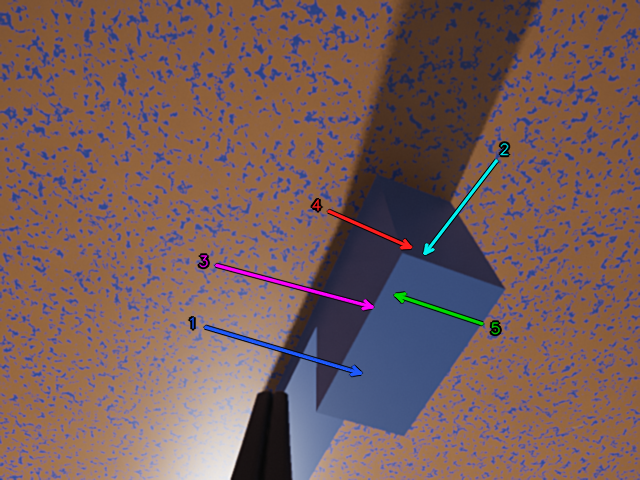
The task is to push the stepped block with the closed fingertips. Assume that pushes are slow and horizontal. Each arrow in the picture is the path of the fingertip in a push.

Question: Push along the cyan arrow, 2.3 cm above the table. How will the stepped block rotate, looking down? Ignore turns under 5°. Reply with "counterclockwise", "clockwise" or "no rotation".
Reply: no rotation
